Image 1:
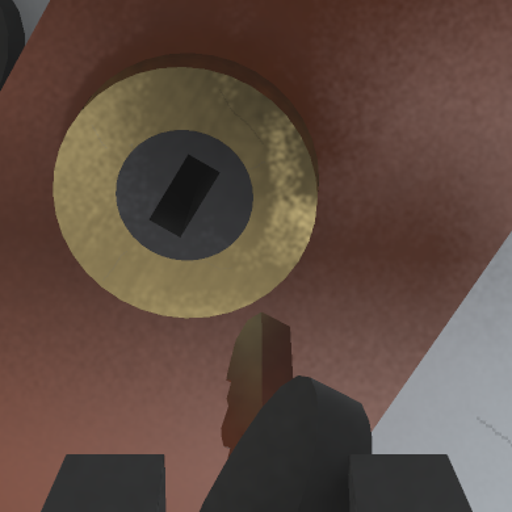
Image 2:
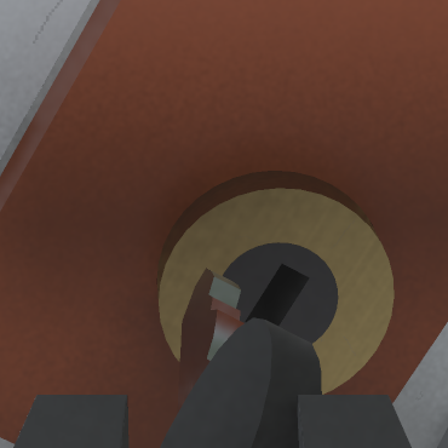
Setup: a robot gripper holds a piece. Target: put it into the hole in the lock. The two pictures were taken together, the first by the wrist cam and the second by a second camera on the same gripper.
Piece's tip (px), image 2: (213, 283)
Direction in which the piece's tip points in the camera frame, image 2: [0.00, -0.28, 0.96]
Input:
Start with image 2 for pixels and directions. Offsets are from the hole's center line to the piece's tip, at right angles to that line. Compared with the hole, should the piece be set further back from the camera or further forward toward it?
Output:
Further back
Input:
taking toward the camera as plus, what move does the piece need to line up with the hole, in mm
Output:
-9.3 mm
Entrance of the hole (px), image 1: (184, 196)
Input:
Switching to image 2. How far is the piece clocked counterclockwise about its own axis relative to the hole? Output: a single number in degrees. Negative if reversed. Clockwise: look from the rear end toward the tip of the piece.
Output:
1
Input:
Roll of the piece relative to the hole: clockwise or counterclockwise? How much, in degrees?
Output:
Counterclockwise, 1 degree
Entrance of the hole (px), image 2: (277, 299)
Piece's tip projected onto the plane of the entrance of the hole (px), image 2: (204, 230)
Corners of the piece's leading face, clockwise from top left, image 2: (206, 267), (231, 280), (220, 298), (195, 285)
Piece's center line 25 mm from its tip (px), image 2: (213, 429)
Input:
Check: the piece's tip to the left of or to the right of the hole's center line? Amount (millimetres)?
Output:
Left, 5.7 mm
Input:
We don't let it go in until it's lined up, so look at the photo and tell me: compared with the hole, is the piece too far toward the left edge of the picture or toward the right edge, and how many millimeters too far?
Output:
Toward the left edge, 5.7 mm
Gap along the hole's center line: 12.9 mm
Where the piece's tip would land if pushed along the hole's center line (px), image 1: (265, 277)
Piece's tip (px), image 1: (255, 336)
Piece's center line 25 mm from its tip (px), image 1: (255, 496)
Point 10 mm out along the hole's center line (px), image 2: (289, 344)
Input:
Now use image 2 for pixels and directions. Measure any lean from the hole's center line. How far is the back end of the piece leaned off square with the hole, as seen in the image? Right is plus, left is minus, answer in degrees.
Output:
-4°
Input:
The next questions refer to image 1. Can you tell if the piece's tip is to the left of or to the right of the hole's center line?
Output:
Right
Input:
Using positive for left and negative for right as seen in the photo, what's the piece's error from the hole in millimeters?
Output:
-9.2 mm
